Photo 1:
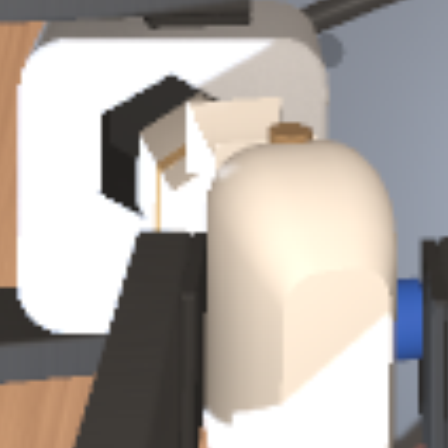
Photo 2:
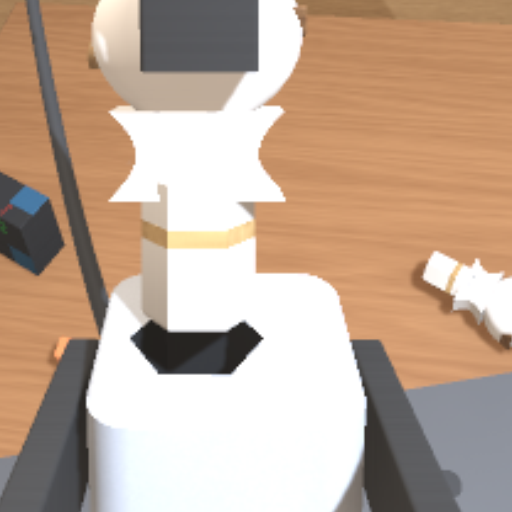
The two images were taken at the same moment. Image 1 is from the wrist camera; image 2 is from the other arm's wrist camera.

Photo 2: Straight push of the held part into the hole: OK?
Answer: No. Swing the held part's back end 13 degrees closer to the camera, pivoting on its tip. Shift the held part 3.5 mm closer to the camera. Then slide it straight in.

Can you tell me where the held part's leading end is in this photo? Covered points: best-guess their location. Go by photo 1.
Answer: [196, 160]

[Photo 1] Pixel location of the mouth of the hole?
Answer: [170, 153]

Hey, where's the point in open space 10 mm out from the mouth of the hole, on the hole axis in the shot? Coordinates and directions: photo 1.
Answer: [168, 181]

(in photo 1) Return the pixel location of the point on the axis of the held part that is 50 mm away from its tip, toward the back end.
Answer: [308, 333]

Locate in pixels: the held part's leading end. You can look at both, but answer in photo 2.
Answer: [198, 314]

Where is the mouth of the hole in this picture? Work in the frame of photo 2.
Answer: [196, 338]

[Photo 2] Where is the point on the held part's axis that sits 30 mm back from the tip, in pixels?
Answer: [197, 131]

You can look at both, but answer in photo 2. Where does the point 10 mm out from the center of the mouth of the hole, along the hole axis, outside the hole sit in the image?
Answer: [196, 280]

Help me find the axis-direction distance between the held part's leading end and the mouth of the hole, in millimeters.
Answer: 1.9 mm

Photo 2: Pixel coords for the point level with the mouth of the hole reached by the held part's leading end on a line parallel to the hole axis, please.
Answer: [198, 325]

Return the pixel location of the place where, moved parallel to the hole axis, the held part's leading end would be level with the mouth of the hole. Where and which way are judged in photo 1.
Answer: [197, 155]
